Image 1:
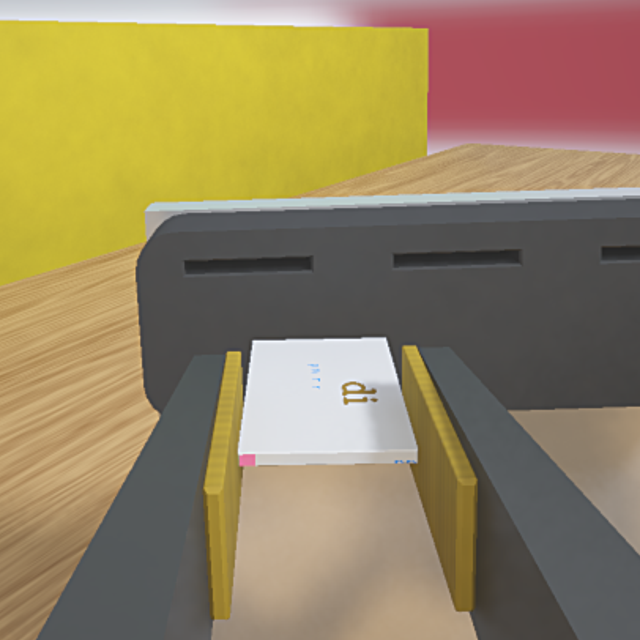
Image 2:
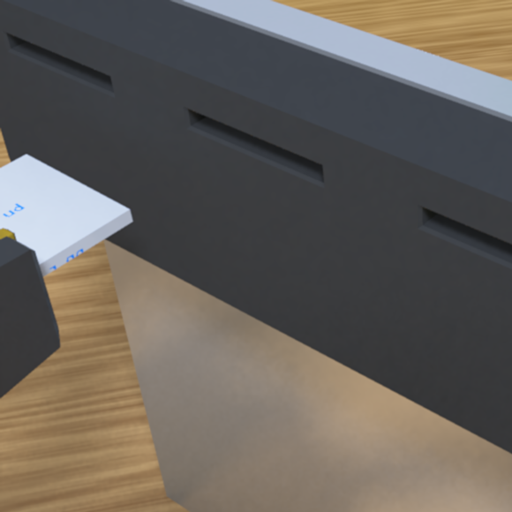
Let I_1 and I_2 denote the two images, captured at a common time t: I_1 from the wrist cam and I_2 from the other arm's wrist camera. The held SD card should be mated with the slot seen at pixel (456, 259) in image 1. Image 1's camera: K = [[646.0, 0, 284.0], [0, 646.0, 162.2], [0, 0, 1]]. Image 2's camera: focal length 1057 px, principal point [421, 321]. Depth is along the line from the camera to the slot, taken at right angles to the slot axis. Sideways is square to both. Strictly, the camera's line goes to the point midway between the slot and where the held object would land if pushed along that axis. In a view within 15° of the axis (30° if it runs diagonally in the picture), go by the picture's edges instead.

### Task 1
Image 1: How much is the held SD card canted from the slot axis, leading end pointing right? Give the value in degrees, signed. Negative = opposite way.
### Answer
2

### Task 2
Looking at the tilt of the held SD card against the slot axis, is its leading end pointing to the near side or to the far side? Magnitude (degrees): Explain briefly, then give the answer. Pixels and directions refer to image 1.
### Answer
If it were straight, the held SD card would be seen about 26° from end-on
It's seen about 27° from end-on
Its rear end leans 27 - 26 = 1° to the far side, so its leading end points to the near side
Answer: 1° to the near side

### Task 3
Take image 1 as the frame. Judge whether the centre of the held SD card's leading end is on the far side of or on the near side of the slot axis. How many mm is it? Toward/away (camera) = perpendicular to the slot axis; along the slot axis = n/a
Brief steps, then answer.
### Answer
Image 1: leading end at [319, 344], slot at [456, 259]
Image 2: leading end at [78, 186], slot at [251, 145]
Let g be the gap along the axis, d the offset away from image 1's camera, and s the offset to the right in image 1
s ≈ -30.0 mm
In image 1 it looks -3.6 mm out along the axis: 0.4 g + 0.88 d + 0.26 s = -3.6
In image 2 it looks 24.7 mm out along the axis: 0.81 g + 0.16 d - 0.56 s = 24.7
Solving: g = 9.7 mm, d = 0.4 mm
Answer: 0.4 mm to the far side

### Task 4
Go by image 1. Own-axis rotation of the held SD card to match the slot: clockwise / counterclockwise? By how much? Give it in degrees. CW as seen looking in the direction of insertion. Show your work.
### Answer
Across its leading end, its midline runs from [253, 345] to [385, 342]
Matched to the slot, that would run from [253, 345] to [385, 342]
So it's rolled about 0°
Answer: 0°

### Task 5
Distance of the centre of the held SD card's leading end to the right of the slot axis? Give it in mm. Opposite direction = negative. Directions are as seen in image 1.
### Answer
-30.0

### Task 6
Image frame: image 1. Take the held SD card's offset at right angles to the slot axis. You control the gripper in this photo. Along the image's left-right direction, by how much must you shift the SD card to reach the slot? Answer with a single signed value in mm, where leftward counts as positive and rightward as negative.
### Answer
-30.0 mm

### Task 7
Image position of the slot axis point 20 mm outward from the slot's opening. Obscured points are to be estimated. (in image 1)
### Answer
[490, 298]

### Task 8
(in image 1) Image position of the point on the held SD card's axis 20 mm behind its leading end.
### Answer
[324, 407]

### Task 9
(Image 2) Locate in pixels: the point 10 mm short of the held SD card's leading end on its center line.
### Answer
[22, 218]

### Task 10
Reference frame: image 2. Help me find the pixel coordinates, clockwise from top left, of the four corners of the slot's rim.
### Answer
[185, 109], [320, 166], [321, 184], [188, 127]

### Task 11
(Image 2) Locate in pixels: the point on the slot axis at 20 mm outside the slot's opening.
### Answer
[136, 214]

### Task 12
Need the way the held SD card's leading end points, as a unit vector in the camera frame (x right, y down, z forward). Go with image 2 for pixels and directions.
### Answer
[0.62, -0.54, 0.57]

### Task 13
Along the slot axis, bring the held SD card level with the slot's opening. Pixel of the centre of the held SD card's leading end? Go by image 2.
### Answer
[129, 158]

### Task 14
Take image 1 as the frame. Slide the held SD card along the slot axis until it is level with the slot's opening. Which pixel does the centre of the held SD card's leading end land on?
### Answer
[316, 322]

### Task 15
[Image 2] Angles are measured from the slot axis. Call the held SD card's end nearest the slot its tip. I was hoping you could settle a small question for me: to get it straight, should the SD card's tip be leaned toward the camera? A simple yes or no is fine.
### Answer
No

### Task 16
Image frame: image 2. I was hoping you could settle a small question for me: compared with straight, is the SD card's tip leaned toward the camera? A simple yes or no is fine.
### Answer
Yes
